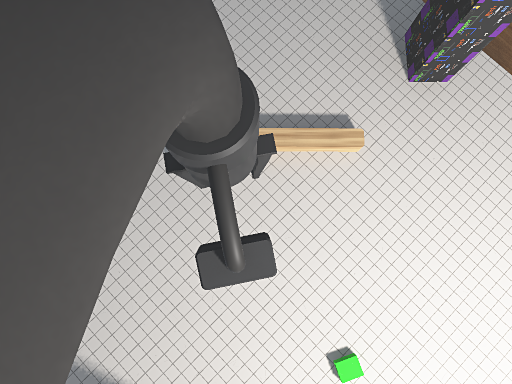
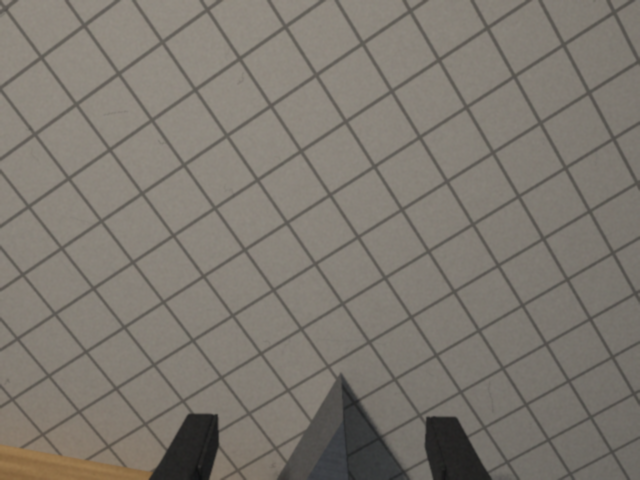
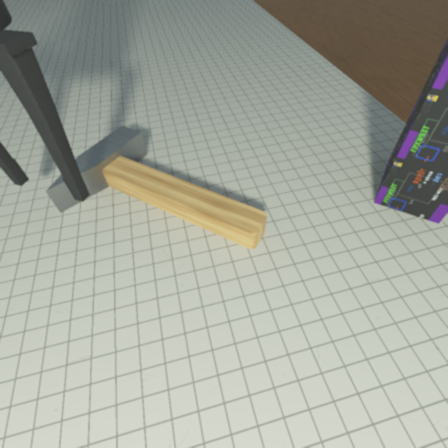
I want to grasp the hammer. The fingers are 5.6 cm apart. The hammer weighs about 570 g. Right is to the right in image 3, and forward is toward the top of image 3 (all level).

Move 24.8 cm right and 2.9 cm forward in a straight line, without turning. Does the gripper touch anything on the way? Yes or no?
Yes
